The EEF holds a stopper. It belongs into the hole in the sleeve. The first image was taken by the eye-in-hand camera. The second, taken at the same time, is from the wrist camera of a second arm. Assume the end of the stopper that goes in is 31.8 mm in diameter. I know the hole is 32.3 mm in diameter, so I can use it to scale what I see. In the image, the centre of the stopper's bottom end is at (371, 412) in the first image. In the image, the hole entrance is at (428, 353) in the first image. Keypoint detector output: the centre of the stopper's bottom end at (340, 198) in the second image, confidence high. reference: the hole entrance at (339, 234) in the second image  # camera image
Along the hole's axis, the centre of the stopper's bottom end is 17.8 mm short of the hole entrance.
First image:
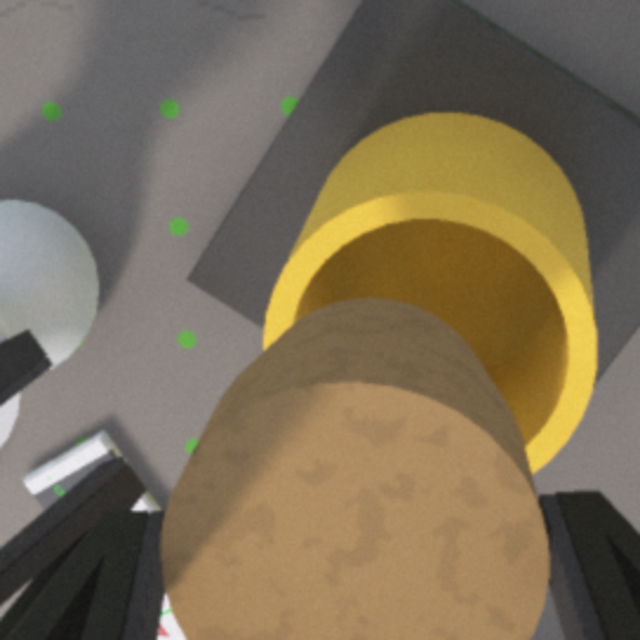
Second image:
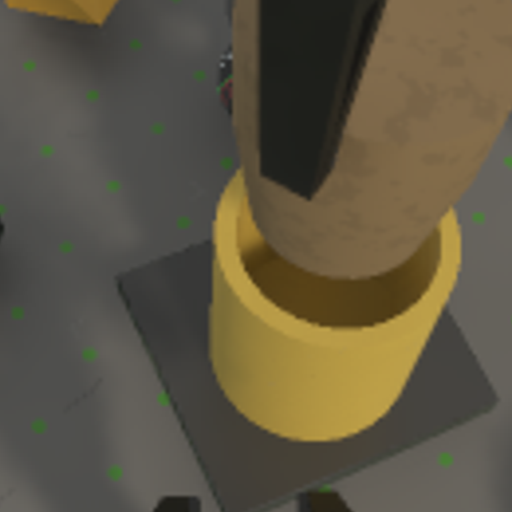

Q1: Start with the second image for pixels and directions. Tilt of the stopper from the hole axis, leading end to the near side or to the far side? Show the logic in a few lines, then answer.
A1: Leading end at (340, 198)
30 mm back along its center line: (377, 54)
If it were straight, that would be at (372, 62)
The difference has a component of 8.9 px to the far side
At about 6.56 px/mm, that's 8.9 / 6.56 = 1.4 mm
Its rear end leans asin(1.4 / 30) = 3° that way, so its leading end points to the near side
Final answer: near side
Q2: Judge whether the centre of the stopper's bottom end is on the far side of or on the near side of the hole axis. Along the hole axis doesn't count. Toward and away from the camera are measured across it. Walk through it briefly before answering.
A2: The second image: leading end at (340, 198), hole at (339, 234)
The first image: leading end at (371, 412), hole at (428, 353)
Let g be the gap along the axis, d the offset away from the second image's camera, and s the offset to the right in the second image
s ≈ -1.2 mm
In the second image it looks 4.9 mm out along the axis: 0.51 g + 0.86 d + 0.01 s = 4.9
In the first image it looks 7.3 mm out along the axis: 0.35 g - 0.42 d + 0.84 s = 7.3
Solving: g = 17.9 mm, d = -4.9 mm
Final answer: near side
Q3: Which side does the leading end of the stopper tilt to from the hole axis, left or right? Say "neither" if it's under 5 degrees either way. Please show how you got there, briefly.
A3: Leading end at (340, 198)
30 mm back along its center line: (377, 54)
If it were straight, that would be at (372, 62)
The difference has a component of 3.1 px right
At about 8.75 px/mm, that's 3.1 / 8.75 = 0.4 mm
Its rear end leans asin(0.4 / 30) = 1° that way, so its leading end points left
Final answer: neither
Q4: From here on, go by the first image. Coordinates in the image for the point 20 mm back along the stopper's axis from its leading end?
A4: (361, 491)
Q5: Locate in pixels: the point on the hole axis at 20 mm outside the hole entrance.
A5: (416, 418)
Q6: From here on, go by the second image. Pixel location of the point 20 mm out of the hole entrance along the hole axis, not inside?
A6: (357, 163)
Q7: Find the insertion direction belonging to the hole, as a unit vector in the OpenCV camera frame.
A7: [-0.02, 0.37, 0.93]
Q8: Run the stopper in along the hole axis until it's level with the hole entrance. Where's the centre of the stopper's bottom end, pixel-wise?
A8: (325, 259)
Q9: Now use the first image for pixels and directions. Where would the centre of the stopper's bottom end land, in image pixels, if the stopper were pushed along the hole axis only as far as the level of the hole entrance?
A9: (385, 355)
